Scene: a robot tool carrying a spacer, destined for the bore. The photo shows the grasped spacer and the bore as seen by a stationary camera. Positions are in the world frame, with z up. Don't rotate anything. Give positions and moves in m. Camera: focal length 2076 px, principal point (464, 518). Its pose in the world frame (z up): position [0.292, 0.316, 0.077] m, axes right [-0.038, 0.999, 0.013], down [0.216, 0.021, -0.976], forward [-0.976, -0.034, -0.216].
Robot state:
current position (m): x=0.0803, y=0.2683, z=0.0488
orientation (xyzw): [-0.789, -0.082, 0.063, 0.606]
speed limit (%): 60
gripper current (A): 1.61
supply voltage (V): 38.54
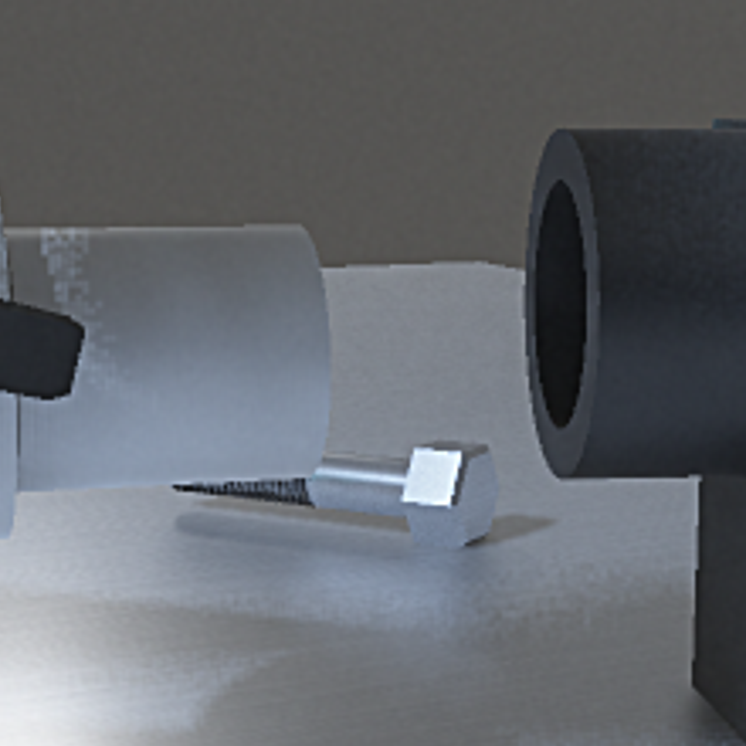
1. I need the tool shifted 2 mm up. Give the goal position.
x=0.0803, y=0.2683, z=0.0508
